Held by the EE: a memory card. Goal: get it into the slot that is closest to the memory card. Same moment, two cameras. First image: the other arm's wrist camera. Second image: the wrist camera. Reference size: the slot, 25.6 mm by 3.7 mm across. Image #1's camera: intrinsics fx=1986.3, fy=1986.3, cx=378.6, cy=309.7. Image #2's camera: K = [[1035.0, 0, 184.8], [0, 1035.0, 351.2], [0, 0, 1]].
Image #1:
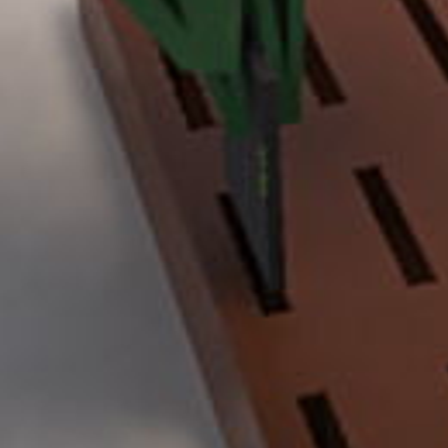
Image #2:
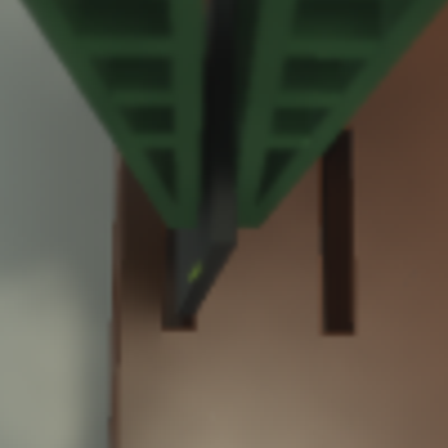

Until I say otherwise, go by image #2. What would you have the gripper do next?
It's lined up and straight, so slide it straight in.
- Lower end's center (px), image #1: [255, 232]
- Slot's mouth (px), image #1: [253, 250]
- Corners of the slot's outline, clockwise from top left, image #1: [215, 194], [243, 189], [292, 309], [263, 315]
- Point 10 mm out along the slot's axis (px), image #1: [249, 188]
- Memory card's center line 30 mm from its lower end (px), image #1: [243, 36]
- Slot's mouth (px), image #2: [180, 223]
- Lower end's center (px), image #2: [186, 215]
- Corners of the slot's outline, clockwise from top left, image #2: [166, 119], [197, 121], [195, 329], [163, 328]
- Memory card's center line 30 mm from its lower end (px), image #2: [222, 118]
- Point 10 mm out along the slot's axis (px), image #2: [189, 197]
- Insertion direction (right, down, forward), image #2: [-0.10, 0.16, 0.98]
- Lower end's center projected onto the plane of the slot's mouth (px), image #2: [184, 221]
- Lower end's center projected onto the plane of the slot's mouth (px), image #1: [256, 248]

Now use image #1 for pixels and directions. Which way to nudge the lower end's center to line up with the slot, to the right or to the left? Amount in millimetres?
Left, 0.4 mm
